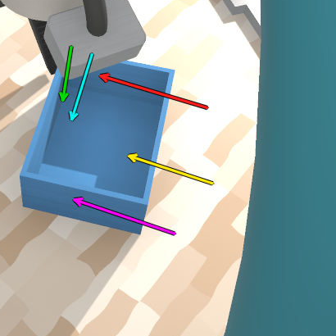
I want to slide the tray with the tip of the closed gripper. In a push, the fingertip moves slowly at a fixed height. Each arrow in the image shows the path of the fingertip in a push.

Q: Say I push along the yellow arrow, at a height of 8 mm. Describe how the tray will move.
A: It slides along with almost no turn.
